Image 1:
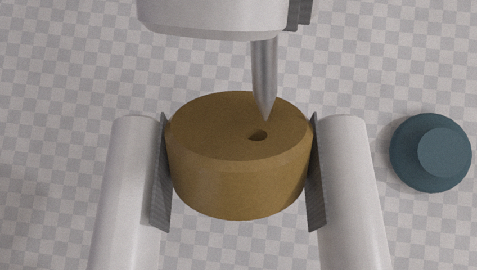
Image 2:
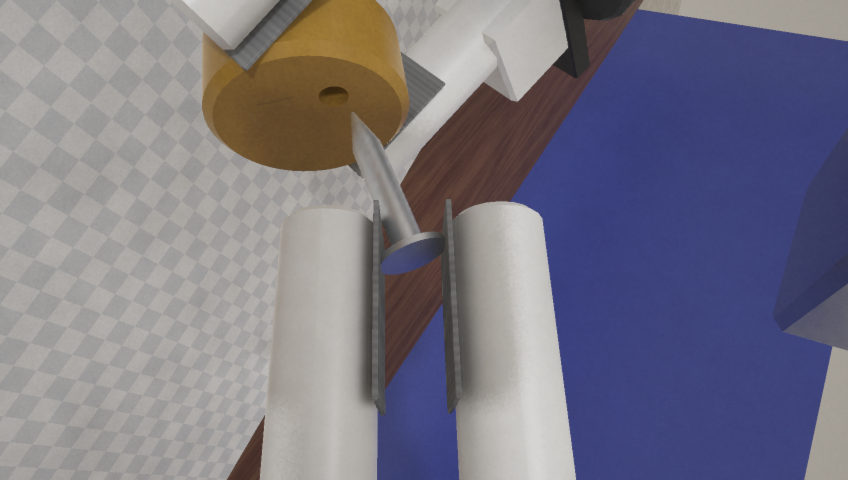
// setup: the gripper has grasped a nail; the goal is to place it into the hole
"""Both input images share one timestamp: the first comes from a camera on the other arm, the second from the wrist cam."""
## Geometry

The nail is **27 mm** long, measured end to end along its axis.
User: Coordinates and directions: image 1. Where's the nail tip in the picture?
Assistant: (265, 119)
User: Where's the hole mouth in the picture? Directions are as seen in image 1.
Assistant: (256, 134)
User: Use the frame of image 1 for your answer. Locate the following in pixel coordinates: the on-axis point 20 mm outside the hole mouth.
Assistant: (259, 48)
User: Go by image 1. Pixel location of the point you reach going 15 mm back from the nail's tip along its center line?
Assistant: (264, 56)
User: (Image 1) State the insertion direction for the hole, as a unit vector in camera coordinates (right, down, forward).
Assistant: [0.00, 0.84, 0.55]
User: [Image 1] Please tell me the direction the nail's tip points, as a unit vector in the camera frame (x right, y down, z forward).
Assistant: [0.07, 0.70, 0.71]
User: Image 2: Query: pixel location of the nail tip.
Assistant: (352, 113)
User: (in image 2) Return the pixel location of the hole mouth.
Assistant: (333, 96)
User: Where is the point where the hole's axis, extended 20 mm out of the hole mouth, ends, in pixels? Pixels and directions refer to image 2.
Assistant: (345, 197)
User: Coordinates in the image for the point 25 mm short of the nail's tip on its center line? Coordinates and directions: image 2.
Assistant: (407, 243)
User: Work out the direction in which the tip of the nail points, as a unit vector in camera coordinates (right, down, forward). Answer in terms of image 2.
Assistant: [-0.37, -0.85, 0.37]
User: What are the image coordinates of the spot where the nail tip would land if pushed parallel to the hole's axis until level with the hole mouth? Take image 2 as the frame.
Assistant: (348, 83)
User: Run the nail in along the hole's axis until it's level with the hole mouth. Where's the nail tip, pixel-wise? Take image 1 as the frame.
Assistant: (263, 143)
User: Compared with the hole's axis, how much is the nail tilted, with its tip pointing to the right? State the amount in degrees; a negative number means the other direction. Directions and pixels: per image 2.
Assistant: -13
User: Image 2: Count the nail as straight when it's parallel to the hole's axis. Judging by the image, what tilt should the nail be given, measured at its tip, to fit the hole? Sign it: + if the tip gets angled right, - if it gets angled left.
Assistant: 13°
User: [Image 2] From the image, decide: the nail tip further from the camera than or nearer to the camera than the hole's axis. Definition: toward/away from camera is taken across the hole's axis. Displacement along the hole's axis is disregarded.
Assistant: nearer
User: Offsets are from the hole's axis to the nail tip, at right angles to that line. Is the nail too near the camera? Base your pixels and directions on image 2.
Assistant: Yes
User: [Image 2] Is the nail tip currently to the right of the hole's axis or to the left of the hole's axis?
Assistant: right
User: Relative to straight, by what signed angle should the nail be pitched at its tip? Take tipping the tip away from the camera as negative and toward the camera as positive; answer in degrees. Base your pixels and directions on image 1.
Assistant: +12°
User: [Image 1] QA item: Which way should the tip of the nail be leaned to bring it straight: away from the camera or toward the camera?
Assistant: The tip should be leaned 12° toward the camera.
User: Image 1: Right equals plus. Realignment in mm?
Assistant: -1.8 mm
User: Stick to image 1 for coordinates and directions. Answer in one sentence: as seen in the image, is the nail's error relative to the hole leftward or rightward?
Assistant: Its error is rightward.
